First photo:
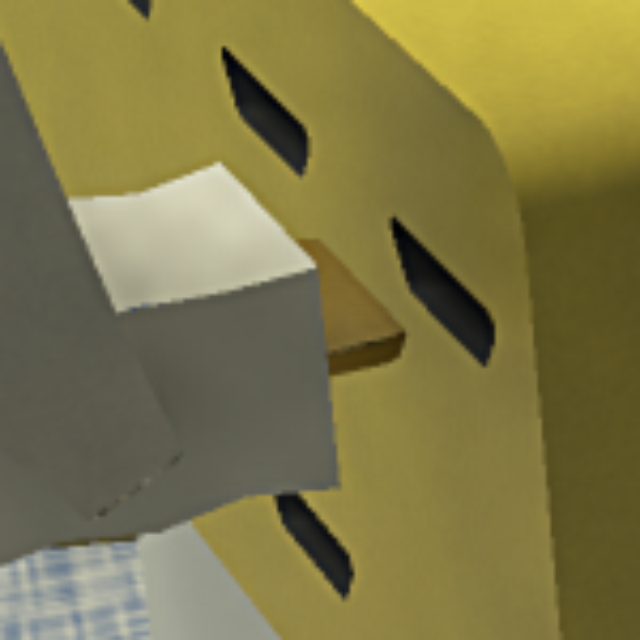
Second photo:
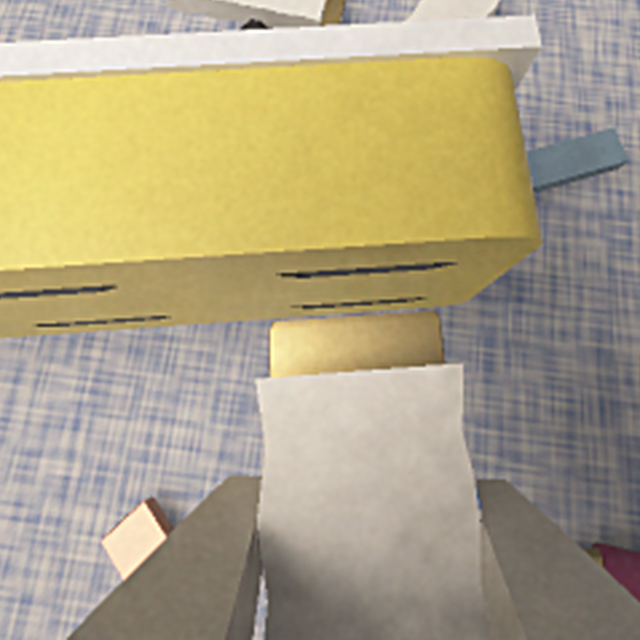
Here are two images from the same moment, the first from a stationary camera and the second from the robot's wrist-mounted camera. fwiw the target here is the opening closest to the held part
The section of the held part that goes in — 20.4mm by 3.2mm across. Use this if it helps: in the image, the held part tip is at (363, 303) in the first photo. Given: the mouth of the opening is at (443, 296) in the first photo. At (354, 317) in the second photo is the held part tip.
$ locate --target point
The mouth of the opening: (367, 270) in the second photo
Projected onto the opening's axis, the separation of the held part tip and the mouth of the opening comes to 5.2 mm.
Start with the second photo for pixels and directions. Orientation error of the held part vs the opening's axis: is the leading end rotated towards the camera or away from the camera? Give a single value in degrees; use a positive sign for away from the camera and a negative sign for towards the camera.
0
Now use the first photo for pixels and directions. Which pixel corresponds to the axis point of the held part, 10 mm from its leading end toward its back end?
(225, 335)
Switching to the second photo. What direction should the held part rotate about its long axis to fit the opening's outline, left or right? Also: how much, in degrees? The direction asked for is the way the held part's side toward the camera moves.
0°
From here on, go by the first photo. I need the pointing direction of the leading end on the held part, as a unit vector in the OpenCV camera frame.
[0.88, -0.17, 0.44]
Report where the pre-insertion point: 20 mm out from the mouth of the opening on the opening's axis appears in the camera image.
(166, 360)
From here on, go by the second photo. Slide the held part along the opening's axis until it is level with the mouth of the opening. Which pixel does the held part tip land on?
(351, 271)
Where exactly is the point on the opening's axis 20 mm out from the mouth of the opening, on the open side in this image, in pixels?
(381, 459)
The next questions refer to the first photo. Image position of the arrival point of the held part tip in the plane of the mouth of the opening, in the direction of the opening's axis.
(434, 286)
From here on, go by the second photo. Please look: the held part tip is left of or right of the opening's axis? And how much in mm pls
2.0 mm left
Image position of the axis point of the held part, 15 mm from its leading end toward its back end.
(363, 462)
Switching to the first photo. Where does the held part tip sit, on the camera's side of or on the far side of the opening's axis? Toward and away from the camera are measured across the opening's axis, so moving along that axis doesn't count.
far side
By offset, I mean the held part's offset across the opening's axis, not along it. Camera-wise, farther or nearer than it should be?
Farther
